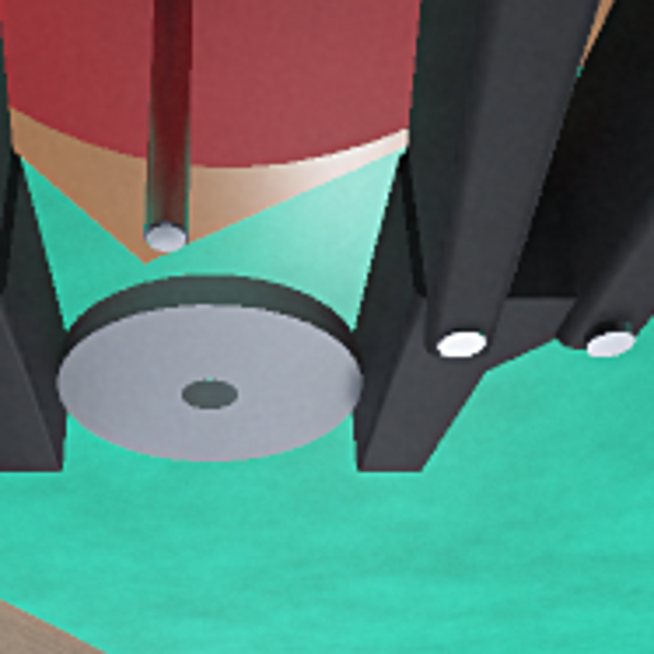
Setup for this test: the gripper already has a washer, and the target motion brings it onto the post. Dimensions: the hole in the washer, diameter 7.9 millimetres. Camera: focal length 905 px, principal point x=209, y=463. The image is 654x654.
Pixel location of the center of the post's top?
x=166, y=239
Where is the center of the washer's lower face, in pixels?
x=209, y=365
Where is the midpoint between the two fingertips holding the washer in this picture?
x=209, y=410
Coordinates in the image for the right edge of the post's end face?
x=185, y=239
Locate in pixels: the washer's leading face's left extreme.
x=61, y=363
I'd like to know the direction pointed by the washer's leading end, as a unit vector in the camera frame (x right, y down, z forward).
[0.00, -0.90, 0.44]
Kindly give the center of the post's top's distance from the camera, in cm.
13.7 cm
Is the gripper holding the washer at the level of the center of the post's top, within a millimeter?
no
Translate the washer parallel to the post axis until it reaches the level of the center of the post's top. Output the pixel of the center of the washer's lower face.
x=210, y=246
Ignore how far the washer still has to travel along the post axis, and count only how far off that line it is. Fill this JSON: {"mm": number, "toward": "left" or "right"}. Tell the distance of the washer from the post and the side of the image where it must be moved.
{"mm": 6, "toward": "left"}
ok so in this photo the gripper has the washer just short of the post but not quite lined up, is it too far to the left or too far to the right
too far to the right
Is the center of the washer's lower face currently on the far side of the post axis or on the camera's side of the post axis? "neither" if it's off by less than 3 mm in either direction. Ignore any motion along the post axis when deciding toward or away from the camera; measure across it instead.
neither
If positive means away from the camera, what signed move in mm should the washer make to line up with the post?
-2 mm
